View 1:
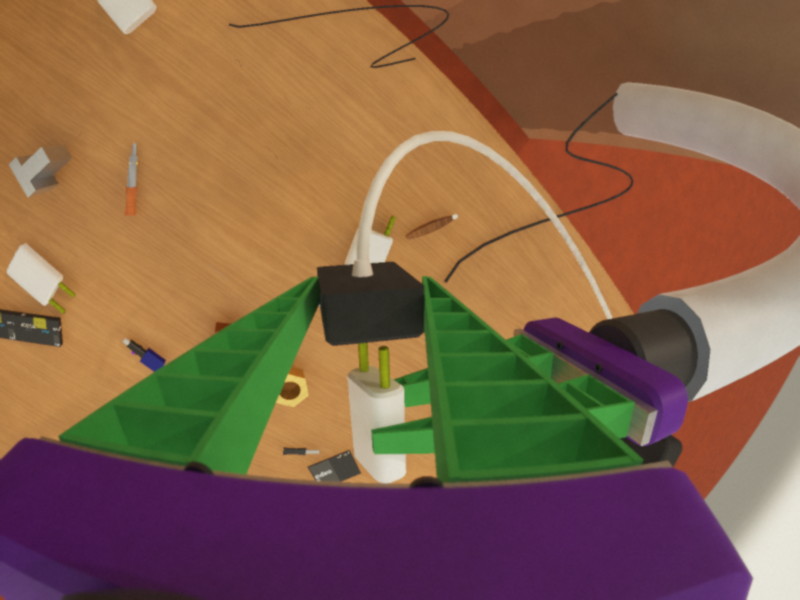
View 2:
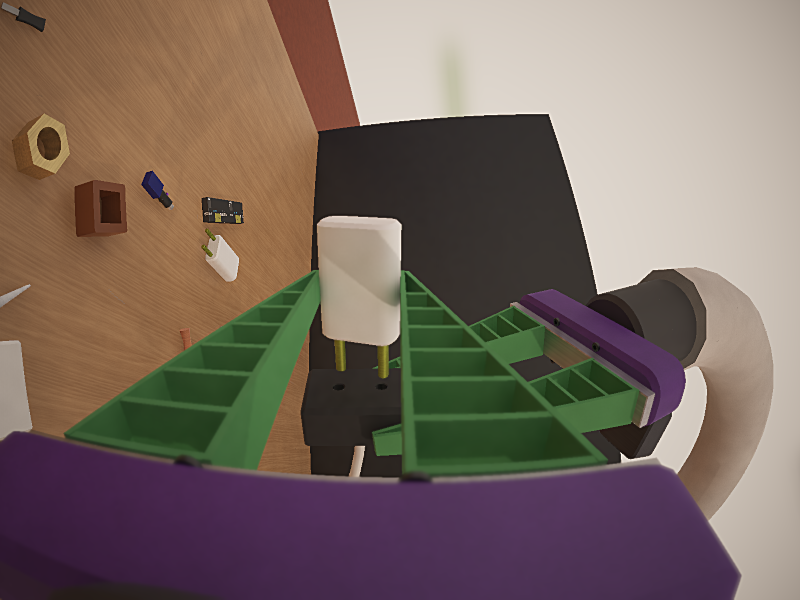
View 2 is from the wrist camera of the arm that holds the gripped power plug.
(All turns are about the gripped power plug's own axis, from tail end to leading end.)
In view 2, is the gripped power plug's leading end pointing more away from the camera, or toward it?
away
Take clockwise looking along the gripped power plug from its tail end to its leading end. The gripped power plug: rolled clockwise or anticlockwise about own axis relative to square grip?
clockwise
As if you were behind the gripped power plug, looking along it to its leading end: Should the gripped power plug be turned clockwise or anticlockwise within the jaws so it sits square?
anticlockwise
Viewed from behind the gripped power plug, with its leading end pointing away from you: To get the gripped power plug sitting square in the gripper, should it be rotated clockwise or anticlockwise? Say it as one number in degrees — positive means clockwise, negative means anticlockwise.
-14.5
